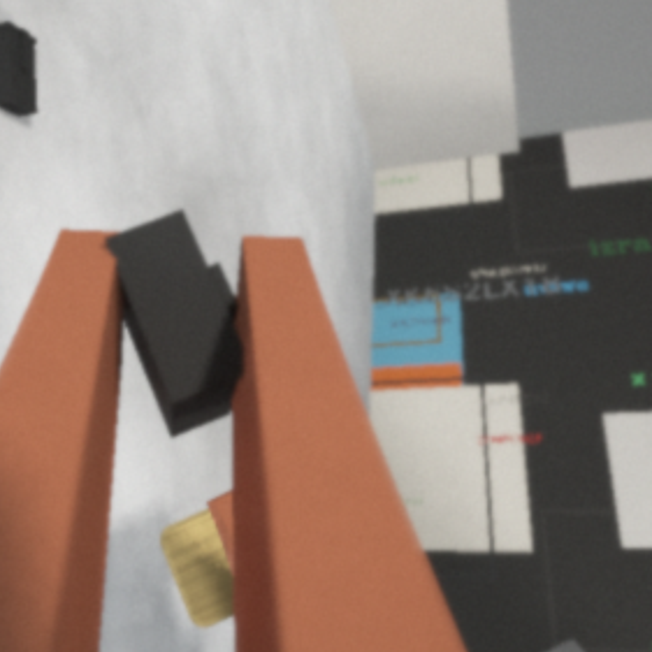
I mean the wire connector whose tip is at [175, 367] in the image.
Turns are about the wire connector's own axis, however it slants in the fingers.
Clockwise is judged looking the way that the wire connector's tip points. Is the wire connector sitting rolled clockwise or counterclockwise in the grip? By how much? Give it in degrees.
Counterclockwise, 24°
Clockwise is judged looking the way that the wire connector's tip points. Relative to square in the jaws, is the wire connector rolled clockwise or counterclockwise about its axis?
Counterclockwise
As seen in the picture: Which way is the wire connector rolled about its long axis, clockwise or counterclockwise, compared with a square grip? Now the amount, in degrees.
Counterclockwise, 24°
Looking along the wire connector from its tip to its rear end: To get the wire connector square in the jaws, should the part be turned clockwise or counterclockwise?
Counterclockwise
